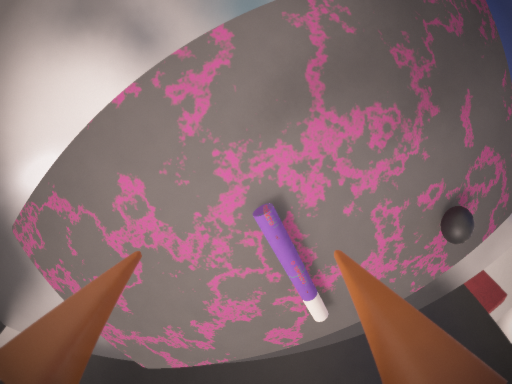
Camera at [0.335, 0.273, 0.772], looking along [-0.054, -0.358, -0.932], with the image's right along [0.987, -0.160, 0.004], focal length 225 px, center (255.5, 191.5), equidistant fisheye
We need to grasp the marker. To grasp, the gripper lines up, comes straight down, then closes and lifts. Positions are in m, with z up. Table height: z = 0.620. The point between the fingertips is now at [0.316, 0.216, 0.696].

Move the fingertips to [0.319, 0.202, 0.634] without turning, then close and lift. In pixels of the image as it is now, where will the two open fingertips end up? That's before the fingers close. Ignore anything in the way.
[188, 218] and [310, 216]

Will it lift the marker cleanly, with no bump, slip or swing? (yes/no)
no
